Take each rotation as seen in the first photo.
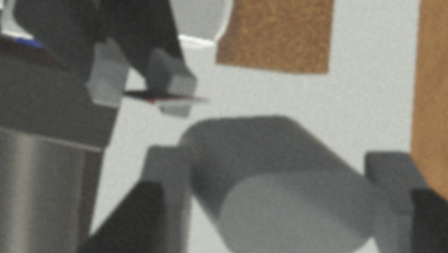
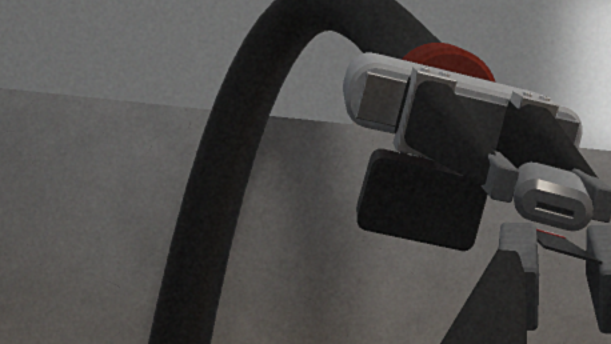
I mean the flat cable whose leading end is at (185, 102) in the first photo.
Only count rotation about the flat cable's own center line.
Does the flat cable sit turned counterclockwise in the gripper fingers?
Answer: yes

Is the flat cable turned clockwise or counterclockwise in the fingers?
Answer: counterclockwise
